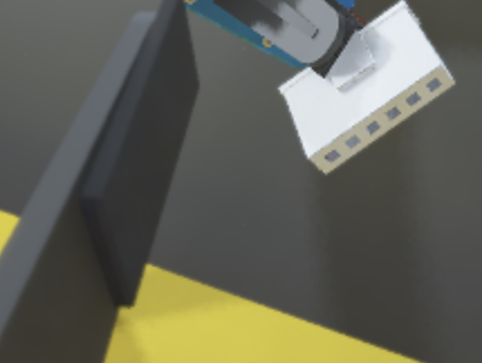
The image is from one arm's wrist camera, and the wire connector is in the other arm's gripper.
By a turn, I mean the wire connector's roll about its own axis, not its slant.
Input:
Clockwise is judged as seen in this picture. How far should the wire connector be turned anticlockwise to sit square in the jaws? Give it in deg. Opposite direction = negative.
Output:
14
